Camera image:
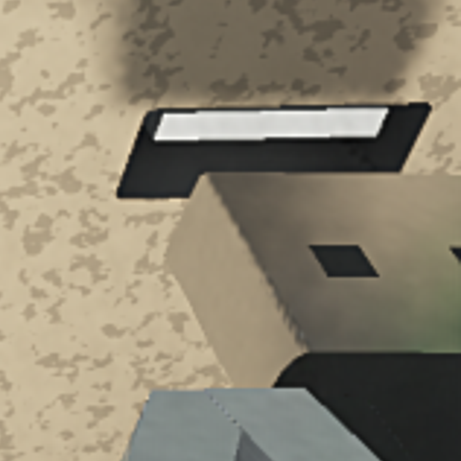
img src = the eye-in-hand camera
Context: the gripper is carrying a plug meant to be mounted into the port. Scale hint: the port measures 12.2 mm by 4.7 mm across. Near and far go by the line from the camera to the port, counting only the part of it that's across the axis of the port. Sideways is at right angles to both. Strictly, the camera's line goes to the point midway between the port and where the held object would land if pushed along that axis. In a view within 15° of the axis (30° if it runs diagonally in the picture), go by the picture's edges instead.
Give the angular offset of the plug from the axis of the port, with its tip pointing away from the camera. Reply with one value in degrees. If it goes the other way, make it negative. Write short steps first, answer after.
Tip at [327, 214]
10 mm back along its center line: [436, 384]
If it were straight, that would be at [447, 375]
The difference has a component of 3.7 px further from the camera
At about 17.94 px/mm, that's 3.7 / 17.94 = 0.2 mm
Its rear end leans asin(0.2 / 10) = 1° that way, so its tip points nearer to the camera
Final answer: -1
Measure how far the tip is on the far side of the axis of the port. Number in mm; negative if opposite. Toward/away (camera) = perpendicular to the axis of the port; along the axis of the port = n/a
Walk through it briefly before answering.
Tip at [327, 214], port at [270, 152]
Gap along the axis ≈ 5.6 mm
Pushed straight in, it lands at [269, 137]
Its miss has a component of 12.9 px nearer to the camera
Scale that way ≈ 17.04 px/mm
Offset = 12.9 / 17.04 = 0.8 mm
Final answer: -0.8
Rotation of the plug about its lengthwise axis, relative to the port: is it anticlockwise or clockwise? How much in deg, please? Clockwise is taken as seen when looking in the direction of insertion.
Clockwise, 1°
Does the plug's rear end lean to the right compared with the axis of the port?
No
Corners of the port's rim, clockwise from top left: [146, 108], [436, 102], [390, 194], [112, 200]
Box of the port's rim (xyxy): [112, 102, 436, 200]
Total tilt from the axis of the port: 3°
